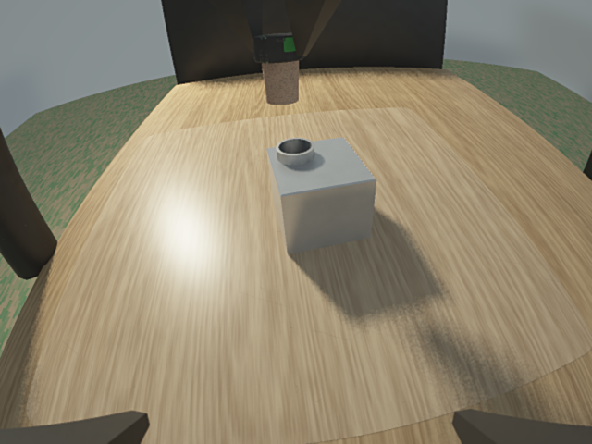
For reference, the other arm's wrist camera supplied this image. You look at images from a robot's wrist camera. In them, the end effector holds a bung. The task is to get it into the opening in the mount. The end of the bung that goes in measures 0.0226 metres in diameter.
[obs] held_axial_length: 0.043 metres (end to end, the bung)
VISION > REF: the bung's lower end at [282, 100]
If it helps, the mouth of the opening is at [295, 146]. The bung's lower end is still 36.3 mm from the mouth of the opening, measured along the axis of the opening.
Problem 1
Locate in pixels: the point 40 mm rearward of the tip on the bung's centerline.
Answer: [278, 39]

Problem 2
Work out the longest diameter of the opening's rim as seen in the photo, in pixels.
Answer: 33 px

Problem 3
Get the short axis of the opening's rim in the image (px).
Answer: 15 px

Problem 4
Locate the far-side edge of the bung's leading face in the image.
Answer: [282, 96]

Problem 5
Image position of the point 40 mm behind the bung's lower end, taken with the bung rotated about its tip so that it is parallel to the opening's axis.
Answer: [277, 40]

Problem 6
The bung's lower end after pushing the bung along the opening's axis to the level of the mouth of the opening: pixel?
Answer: [287, 149]

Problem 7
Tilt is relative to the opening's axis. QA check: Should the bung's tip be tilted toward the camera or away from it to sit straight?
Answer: The tip should be tilted 4° away from the camera.

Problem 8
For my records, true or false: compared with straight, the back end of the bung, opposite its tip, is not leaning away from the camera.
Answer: False

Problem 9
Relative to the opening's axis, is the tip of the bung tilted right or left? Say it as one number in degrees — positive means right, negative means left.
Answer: -1

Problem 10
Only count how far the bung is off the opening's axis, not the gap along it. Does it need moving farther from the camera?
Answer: Yes.

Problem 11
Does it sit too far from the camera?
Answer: No.
